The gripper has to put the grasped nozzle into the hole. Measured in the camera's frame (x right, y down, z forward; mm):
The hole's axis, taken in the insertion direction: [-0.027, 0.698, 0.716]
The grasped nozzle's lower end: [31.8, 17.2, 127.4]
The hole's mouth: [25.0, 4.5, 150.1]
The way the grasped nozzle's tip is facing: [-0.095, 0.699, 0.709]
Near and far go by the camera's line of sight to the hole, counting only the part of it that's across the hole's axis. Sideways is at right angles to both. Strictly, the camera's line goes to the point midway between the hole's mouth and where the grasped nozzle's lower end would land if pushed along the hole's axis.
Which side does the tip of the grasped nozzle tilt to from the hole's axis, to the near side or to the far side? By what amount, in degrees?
Near side, 1.6°

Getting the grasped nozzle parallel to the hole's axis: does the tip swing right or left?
Right

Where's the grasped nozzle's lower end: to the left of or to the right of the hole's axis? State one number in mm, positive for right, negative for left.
+14

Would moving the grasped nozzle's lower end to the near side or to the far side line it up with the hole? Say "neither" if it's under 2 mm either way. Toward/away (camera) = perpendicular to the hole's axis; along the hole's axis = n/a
Far side
